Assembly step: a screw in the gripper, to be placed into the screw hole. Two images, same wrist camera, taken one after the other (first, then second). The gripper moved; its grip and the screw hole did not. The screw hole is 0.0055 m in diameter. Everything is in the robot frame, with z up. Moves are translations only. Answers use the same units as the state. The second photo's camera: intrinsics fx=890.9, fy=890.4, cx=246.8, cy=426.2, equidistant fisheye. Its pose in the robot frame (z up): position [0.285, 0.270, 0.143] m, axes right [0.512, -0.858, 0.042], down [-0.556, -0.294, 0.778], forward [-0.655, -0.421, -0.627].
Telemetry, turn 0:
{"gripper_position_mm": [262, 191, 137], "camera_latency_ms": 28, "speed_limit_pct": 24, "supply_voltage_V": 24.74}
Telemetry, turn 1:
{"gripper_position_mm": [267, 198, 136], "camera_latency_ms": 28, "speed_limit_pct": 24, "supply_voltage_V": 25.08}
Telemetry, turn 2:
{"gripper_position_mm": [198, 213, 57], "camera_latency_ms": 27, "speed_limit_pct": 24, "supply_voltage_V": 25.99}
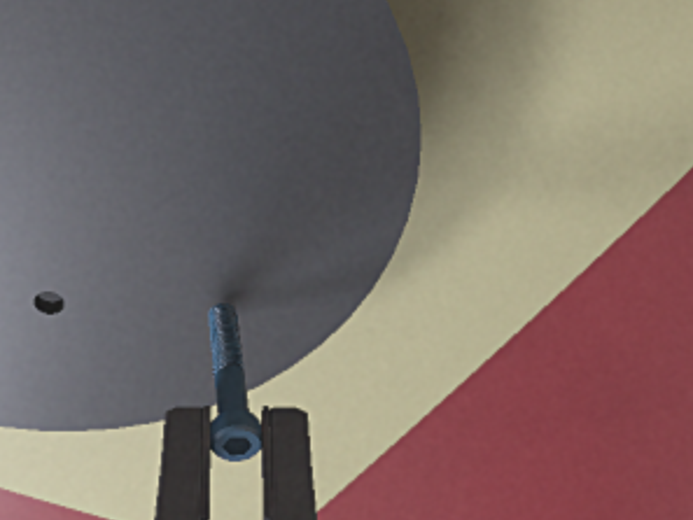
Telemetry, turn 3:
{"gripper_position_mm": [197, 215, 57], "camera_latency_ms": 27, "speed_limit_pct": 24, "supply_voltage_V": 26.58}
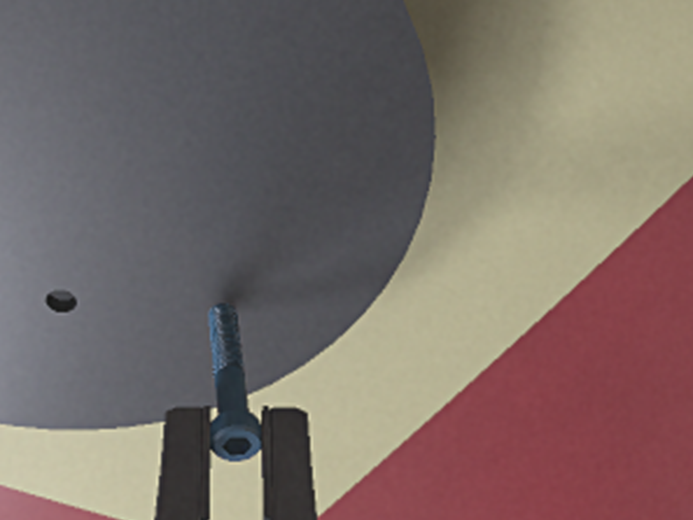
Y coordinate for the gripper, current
215 mm
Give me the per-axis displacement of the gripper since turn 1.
[-70, 17, -79]
